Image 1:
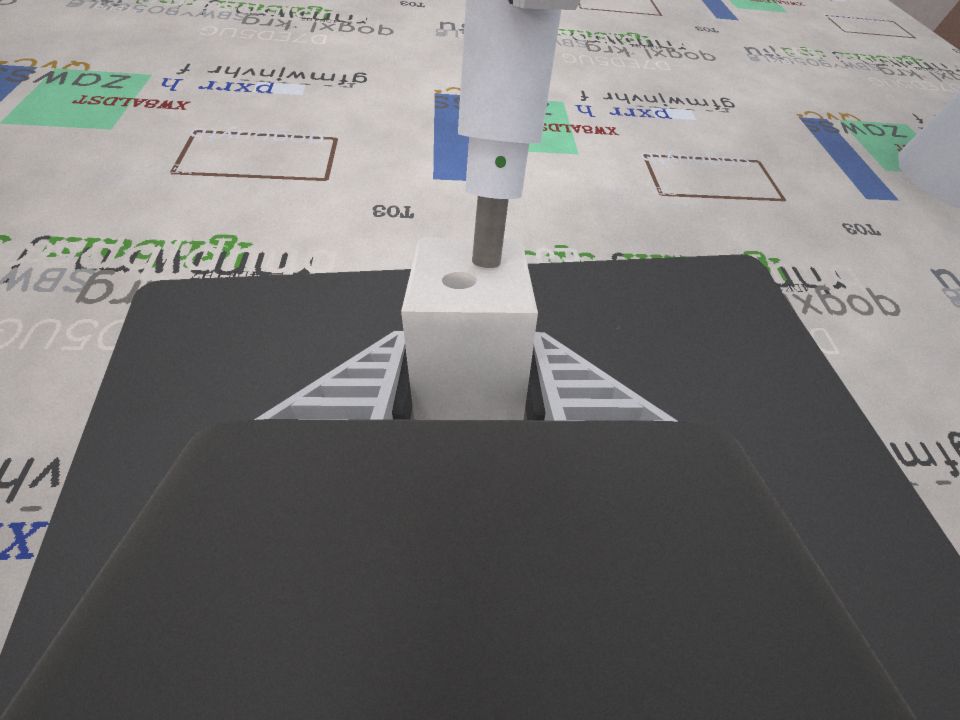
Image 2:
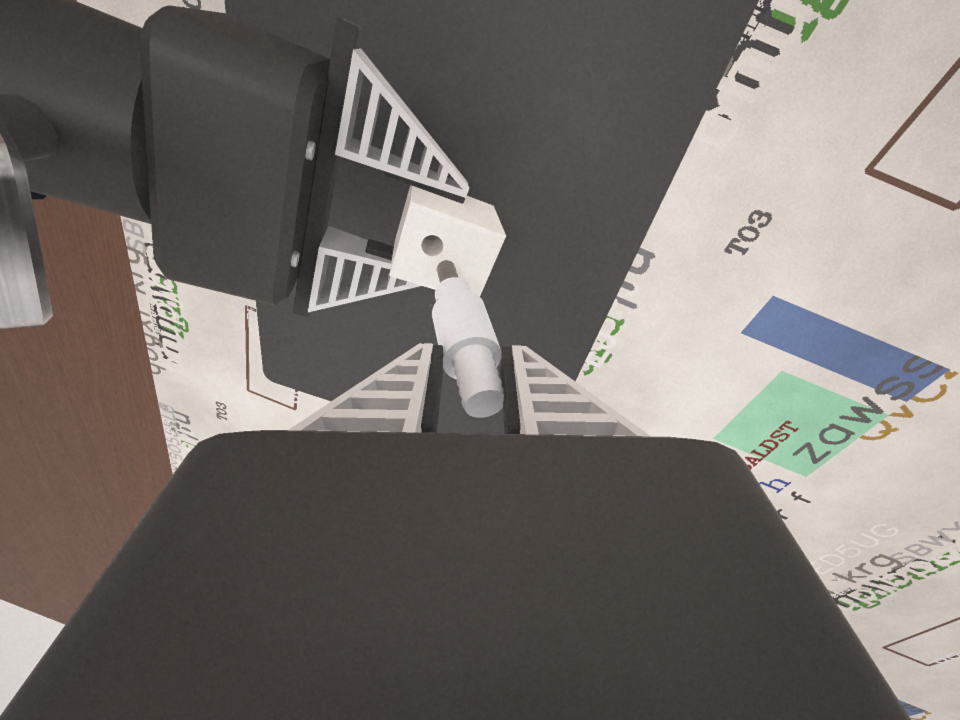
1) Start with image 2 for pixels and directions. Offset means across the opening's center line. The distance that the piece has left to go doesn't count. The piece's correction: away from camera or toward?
Toward the camera.

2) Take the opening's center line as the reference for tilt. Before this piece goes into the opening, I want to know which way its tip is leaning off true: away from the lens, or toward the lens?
Toward the lens

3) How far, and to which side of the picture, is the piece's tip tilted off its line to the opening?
6.4° to the left

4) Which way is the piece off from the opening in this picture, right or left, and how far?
Right, 4 mm

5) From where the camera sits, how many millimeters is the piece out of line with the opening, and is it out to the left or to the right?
4 mm, to the right
